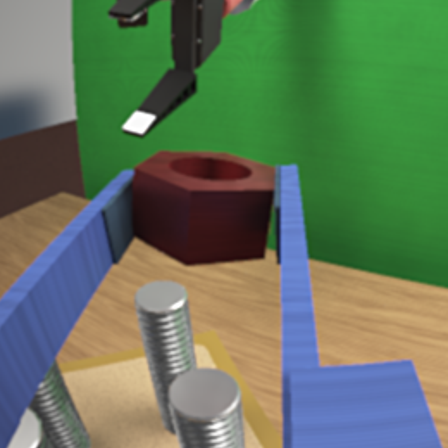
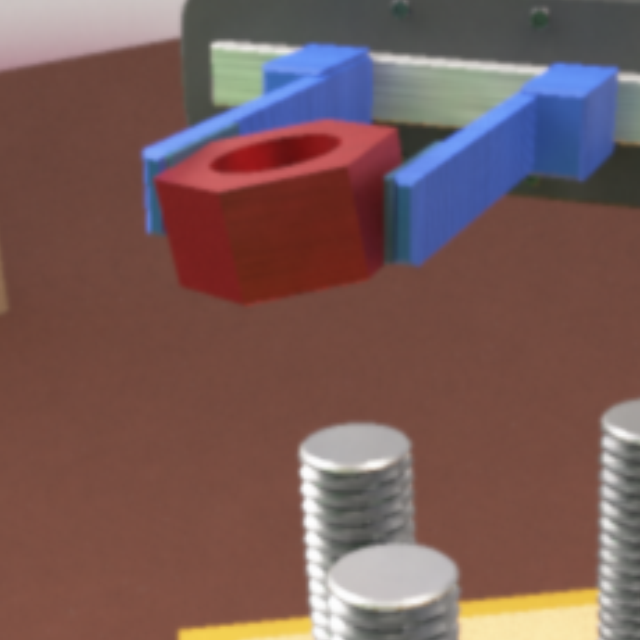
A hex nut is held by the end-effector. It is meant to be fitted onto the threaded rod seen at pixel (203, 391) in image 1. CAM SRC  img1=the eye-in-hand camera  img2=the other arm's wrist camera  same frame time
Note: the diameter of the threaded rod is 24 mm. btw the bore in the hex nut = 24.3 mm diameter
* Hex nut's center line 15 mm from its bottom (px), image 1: (208, 185)
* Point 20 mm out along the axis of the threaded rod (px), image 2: (350, 353)
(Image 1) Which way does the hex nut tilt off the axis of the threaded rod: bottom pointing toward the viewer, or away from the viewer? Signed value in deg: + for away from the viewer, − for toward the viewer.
-2
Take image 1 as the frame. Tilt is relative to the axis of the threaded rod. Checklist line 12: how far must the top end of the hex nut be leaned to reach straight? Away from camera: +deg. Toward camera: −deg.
-2°
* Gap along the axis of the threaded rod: 45.2 mm
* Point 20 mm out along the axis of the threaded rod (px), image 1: (197, 345)
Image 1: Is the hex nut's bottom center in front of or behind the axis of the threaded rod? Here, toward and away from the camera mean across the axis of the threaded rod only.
Behind
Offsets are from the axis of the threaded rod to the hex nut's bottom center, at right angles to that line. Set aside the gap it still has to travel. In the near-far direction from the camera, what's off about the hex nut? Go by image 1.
It's too far from the camera.
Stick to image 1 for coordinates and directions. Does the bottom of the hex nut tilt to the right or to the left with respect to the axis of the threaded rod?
Left
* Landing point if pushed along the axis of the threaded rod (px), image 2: (313, 486)
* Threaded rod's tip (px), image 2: (355, 444)
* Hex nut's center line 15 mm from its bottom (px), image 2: (281, 183)
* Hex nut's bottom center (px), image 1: (204, 233)
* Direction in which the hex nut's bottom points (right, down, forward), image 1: [-0.15, 0.95, 0.28]
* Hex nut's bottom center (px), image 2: (298, 262)
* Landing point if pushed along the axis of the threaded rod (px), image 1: (213, 346)
